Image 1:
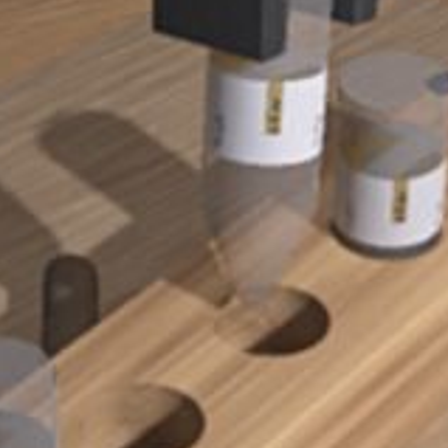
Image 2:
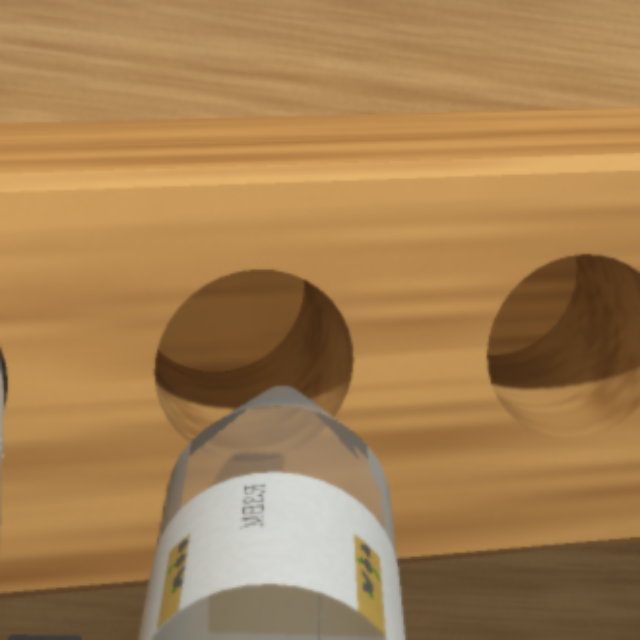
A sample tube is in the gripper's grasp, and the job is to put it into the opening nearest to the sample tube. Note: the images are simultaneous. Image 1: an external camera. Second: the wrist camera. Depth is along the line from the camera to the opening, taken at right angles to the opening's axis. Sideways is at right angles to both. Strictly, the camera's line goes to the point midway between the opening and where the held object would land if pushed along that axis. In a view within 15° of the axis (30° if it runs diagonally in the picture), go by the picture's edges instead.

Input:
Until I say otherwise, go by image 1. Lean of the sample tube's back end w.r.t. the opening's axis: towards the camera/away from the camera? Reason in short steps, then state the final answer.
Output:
Tip at (251, 299)
30 mm back along its center line: (261, 142)
If it were straight, that would be at (255, 159)
The difference has a component of 21.5 px away from the camera
At about 3.19 px/mm, that's 21.5 / 3.19 = 6.7 mm
Its back end leans asin(6.7 / 30) = 13° that way, so its tip points towards the camera
Answer: away
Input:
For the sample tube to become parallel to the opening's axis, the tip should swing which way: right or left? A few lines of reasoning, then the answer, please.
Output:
Tip at (251, 299)
30 mm back along its center line: (261, 142)
If it were straight, that would be at (255, 159)
The difference has a component of 6.1 px right
At about 5.78 px/mm, that's 6.1 / 5.78 = 1.1 mm
Its back end leans asin(1.1 / 30) = 2° that way, so its tip points left
Answer: right
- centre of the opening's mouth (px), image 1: (271, 319)
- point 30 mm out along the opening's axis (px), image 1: (275, 181)
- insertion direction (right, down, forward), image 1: [-0.04, 0.84, 0.55]
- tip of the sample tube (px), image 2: (282, 408)
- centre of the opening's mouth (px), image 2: (255, 366)
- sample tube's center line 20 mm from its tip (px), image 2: (277, 516)
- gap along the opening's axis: 4.5 mm
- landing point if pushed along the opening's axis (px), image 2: (274, 391)
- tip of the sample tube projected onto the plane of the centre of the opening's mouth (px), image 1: (251, 319)
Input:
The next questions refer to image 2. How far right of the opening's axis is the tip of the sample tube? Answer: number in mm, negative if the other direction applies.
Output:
0.7
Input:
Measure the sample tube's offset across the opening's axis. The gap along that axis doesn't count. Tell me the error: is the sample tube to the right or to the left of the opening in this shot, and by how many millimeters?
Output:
To the right, 0.7 millimeters
